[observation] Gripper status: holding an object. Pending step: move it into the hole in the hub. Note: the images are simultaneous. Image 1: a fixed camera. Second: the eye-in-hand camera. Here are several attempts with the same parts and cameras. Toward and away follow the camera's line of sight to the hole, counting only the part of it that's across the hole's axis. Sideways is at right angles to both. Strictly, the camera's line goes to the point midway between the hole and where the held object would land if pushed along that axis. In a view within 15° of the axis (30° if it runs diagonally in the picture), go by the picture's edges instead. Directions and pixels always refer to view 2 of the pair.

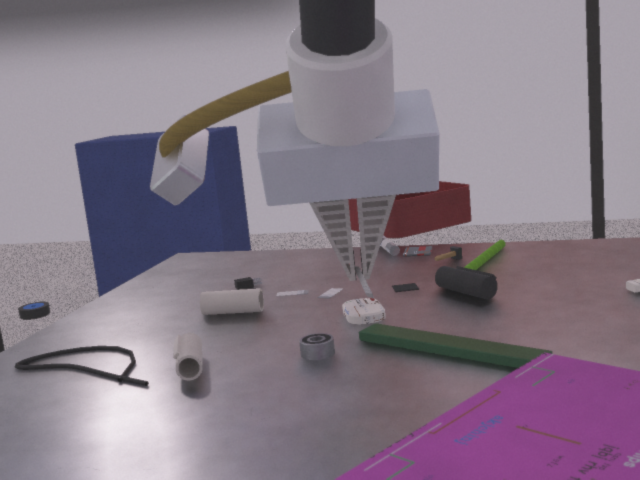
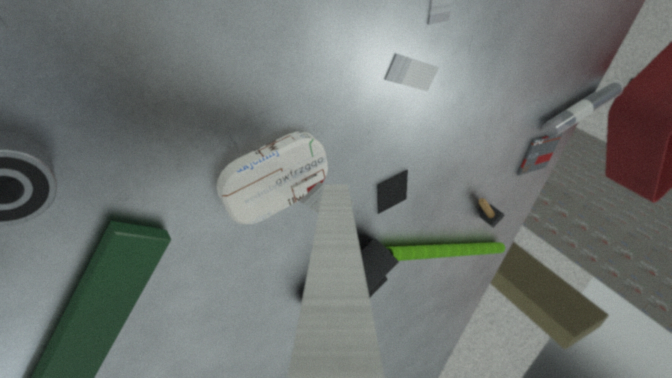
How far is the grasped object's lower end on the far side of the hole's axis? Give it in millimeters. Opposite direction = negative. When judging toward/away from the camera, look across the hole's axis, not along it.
3.2
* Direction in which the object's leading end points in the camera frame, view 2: [-0.47, -0.26, 0.84]

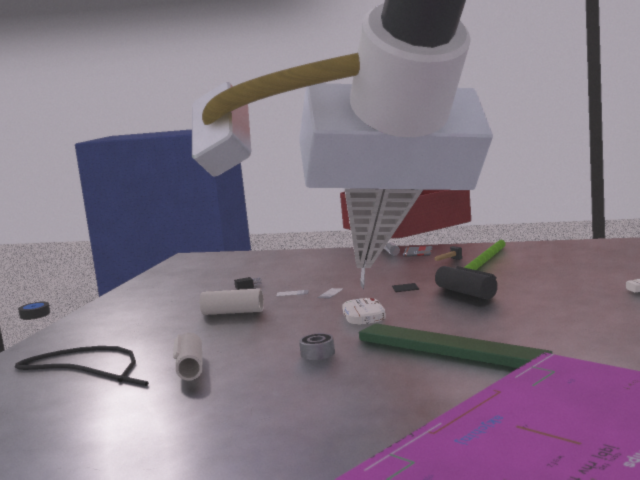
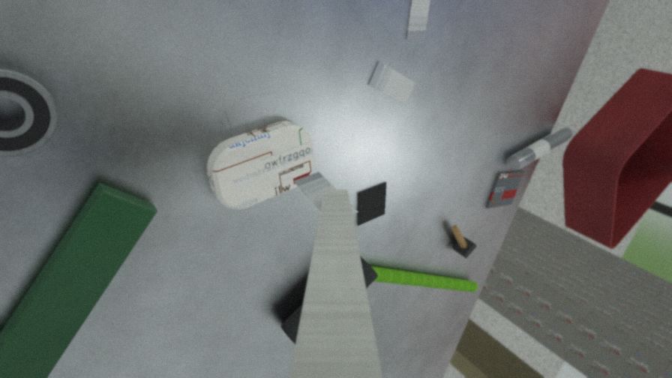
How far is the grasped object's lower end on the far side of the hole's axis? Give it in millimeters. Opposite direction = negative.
-2.2
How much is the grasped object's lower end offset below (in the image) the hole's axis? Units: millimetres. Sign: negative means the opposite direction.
-1.5
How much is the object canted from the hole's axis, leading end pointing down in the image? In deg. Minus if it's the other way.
-7
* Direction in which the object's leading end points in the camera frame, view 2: [-0.53, -0.54, 0.65]

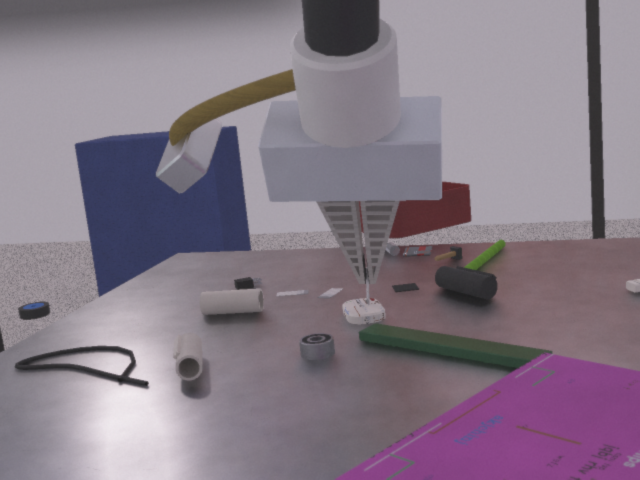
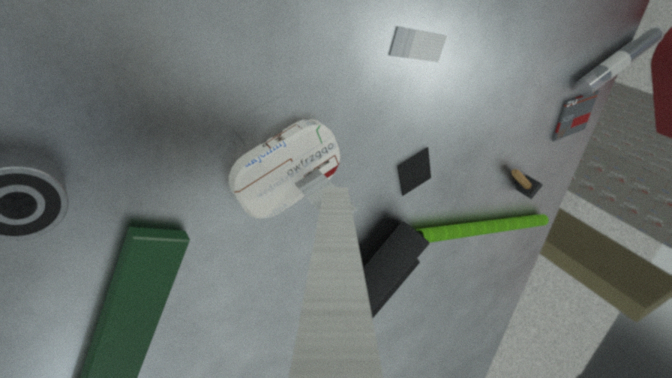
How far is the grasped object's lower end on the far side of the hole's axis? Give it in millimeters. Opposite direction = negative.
-1.5
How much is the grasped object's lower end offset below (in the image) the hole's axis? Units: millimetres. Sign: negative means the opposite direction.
5.3
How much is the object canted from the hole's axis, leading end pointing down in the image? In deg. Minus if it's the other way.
-1
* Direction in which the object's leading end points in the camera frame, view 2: [-0.53, -0.54, 0.65]

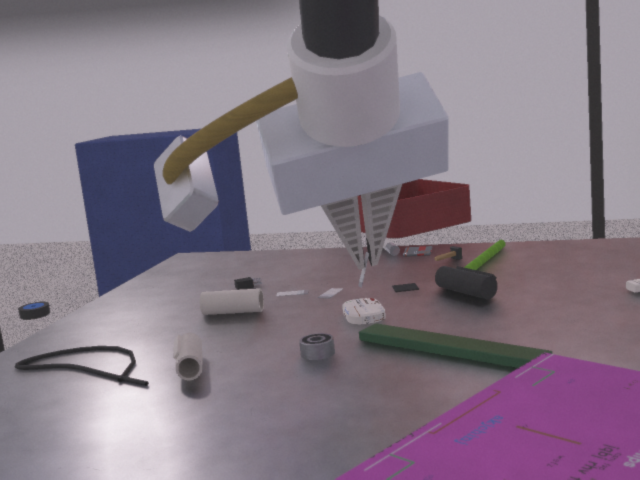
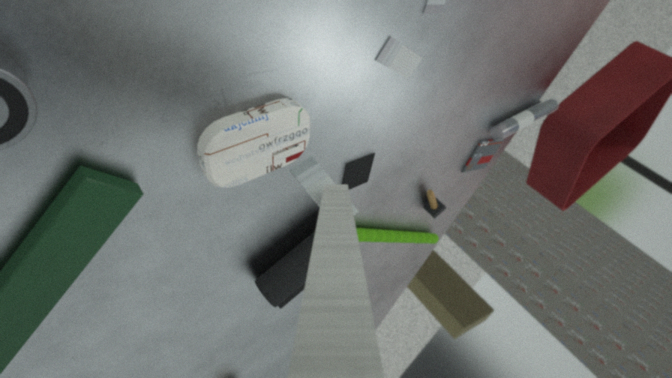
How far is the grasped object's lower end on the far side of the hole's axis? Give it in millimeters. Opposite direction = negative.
-4.9
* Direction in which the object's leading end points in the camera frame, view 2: [-0.64, -0.75, 0.17]
